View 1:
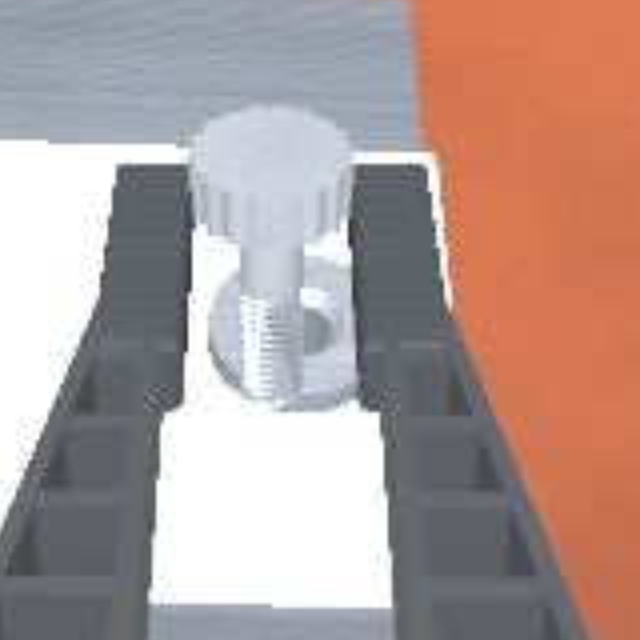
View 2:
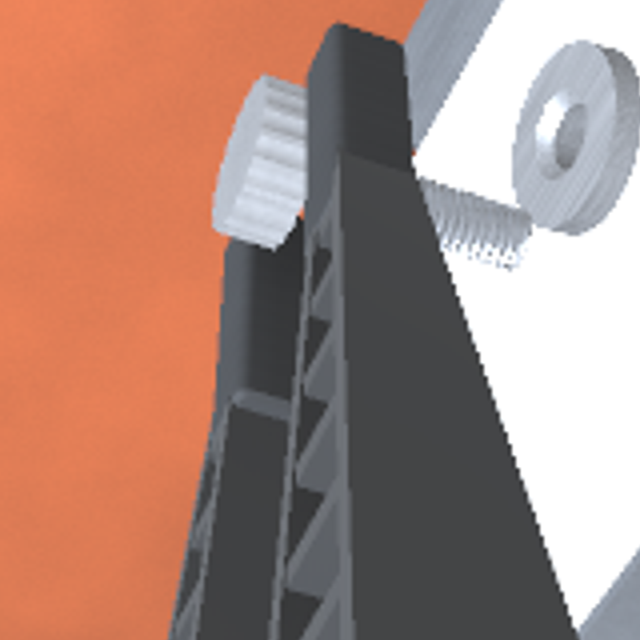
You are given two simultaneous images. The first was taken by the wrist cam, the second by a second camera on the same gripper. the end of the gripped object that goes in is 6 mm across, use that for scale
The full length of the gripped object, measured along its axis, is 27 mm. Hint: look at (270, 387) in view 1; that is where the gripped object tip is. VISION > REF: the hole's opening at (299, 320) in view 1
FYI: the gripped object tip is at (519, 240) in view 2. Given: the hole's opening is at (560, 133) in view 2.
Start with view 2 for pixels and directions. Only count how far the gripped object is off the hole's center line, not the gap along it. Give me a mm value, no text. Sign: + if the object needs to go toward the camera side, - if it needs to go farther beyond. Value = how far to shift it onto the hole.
-10.2

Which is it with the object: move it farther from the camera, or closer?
Move it farther from the camera, 10.2 mm.

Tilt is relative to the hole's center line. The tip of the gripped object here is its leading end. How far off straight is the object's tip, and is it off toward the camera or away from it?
9.0°, toward the camera

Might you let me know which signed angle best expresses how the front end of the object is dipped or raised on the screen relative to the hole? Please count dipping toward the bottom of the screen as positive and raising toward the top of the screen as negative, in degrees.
+3.5°

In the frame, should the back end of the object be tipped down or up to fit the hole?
down

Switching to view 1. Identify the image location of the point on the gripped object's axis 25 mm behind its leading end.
(270, 169)

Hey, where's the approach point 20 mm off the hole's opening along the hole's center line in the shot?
(309, 183)

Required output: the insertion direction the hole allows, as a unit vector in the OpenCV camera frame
[-0.03, 0.78, 0.63]

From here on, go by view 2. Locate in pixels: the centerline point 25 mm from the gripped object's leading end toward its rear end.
(259, 158)

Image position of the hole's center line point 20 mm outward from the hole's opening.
(378, 84)

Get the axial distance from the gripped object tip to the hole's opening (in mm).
7.3 mm

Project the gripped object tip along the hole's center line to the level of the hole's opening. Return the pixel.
(588, 257)

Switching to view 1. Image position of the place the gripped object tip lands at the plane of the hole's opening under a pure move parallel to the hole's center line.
(268, 435)

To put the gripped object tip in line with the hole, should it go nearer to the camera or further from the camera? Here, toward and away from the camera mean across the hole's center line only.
Further

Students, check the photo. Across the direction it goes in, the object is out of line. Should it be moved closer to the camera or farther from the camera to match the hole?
Farther
